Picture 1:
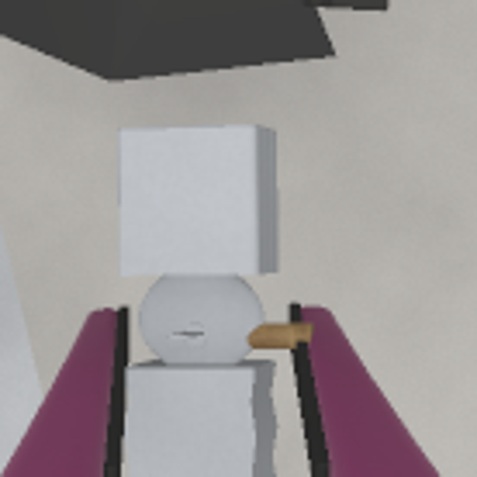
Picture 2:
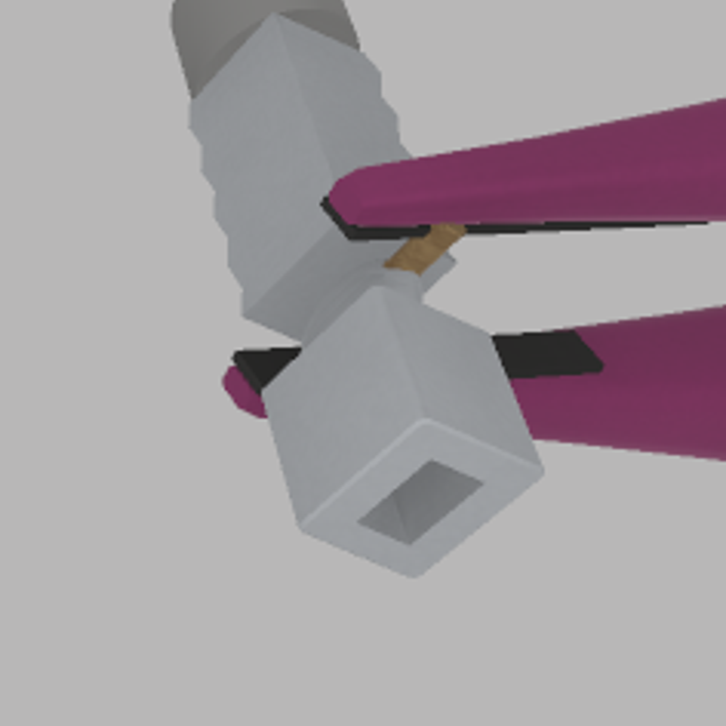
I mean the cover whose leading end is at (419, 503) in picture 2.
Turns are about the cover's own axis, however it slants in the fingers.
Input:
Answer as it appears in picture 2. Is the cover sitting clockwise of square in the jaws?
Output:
Yes
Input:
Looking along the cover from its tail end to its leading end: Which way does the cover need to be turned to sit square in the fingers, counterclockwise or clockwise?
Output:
Clockwise
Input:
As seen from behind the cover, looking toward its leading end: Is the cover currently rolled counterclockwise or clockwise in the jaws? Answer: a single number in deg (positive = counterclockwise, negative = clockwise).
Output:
15
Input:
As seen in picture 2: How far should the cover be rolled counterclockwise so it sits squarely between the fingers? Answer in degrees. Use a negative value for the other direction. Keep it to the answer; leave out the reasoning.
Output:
15
